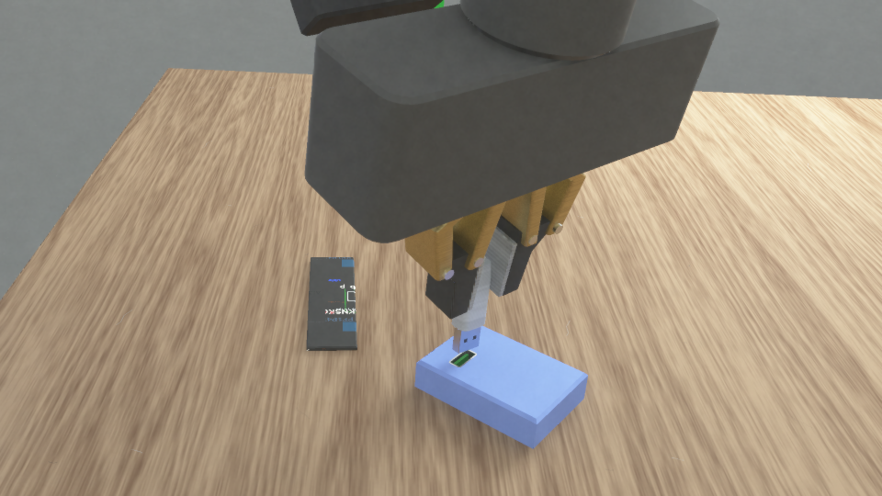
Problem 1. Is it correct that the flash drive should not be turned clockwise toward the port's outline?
Yes
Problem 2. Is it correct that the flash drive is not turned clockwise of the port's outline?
No
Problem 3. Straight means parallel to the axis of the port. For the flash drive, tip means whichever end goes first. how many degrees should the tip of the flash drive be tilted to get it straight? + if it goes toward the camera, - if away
-5°
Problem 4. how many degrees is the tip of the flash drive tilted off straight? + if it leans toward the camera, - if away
+5°
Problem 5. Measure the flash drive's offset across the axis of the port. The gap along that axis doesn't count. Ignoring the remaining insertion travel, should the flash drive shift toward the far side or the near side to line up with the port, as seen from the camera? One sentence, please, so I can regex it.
It should shift toward the near side.
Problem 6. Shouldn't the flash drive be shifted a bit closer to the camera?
Yes
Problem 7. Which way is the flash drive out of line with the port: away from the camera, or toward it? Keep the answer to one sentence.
It is out of line away from the camera.
